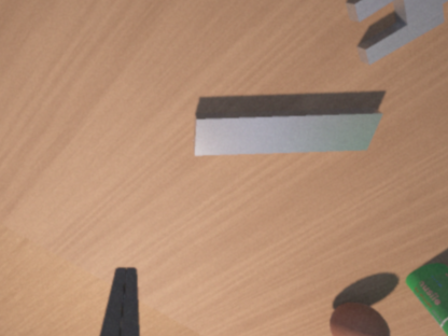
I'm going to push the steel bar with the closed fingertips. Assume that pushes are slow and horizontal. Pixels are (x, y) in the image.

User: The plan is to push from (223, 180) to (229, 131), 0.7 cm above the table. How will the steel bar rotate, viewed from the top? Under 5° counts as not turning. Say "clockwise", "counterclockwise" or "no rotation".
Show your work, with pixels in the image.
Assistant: In the image, it goes mostly up.
The center of mass is at (282, 132).
The push's line passes left of the center of mass.
Pushing up, left of the center of mass, turns it clockwise.
Answer: clockwise
